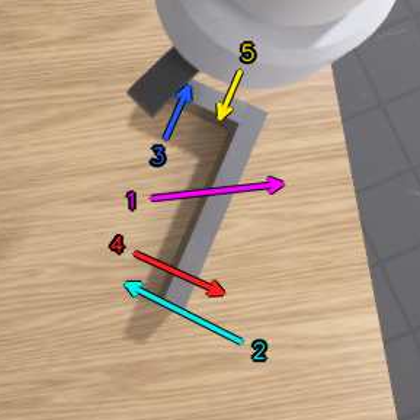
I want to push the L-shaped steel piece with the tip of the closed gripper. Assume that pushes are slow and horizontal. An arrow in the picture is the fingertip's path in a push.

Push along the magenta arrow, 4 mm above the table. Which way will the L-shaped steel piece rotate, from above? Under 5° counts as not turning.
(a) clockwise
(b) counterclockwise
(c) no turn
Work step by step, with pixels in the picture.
The push goes from [152, 198] to [281, 184].
In the picture, it goes mostly right.
The center of mass is at [208, 179].
The push's line passes below the center of mass.
Pushing right, below the center of mass, turns it counterclockwise.
Answer: b
